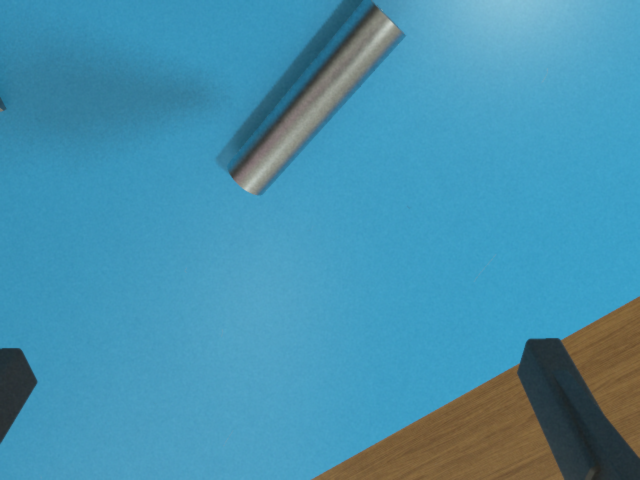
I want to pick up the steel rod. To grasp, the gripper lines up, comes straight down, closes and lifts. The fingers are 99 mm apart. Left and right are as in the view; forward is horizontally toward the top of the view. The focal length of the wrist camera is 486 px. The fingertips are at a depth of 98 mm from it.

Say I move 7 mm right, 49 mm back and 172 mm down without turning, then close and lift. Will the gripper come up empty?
Yes

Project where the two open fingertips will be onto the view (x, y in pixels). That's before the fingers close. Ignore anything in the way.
(225, 188) and (404, 184)
